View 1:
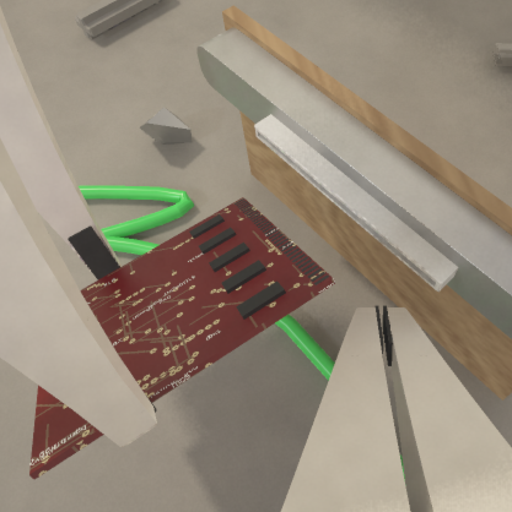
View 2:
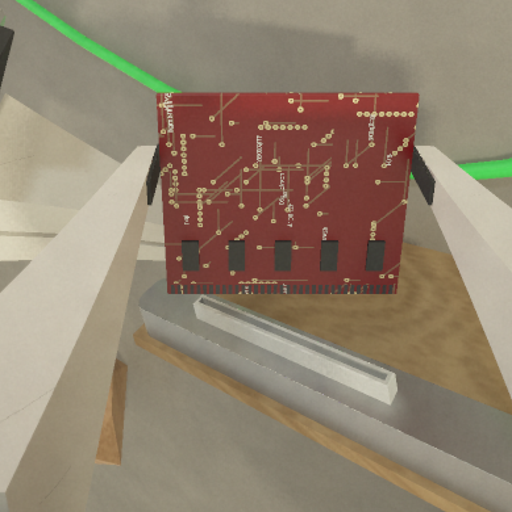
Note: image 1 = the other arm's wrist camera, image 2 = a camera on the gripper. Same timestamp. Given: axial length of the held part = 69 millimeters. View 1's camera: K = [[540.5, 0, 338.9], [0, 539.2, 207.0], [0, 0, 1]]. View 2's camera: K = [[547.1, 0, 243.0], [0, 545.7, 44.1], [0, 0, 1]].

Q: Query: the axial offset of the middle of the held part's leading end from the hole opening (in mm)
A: 19

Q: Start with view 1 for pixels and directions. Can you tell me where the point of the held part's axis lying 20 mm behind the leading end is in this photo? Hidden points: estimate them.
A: (216, 269)

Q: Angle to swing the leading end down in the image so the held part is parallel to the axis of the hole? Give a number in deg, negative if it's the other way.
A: -7

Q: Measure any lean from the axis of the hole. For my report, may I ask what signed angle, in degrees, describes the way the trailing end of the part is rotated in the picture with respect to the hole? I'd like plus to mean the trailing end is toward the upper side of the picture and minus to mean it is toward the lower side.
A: +7°

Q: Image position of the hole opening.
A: (338, 202)

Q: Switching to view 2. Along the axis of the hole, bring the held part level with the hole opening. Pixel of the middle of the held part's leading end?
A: (292, 338)

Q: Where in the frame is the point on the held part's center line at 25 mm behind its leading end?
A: (283, 226)

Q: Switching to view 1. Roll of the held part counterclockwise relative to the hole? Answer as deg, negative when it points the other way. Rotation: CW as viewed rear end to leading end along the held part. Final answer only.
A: 36

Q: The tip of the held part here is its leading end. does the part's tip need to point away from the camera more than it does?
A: yes

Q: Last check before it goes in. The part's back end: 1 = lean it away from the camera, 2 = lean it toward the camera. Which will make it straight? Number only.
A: 2

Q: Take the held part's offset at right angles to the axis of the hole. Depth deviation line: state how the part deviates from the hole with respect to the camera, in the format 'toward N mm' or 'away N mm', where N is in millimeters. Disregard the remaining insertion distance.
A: away 2 mm

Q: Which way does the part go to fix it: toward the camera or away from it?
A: Toward the camera, 2 mm.

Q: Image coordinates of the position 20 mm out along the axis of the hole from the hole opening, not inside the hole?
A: (286, 244)

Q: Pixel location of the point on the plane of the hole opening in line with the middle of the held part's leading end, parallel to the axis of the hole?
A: (328, 193)

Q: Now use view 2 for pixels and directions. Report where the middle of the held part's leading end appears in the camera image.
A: (281, 292)

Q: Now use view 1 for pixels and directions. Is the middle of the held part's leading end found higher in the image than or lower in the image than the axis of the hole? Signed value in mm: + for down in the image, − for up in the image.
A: -4

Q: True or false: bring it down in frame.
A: True

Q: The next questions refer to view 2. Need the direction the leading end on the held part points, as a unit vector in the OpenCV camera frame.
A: [0.00, 0.94, 0.33]

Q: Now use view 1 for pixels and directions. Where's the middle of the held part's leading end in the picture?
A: (280, 231)

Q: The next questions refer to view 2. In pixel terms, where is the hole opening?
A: (281, 333)

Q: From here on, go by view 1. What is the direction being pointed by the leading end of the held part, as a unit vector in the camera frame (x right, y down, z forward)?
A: [0.83, -0.50, 0.25]

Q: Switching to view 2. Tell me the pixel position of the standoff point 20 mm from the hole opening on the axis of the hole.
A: (270, 284)
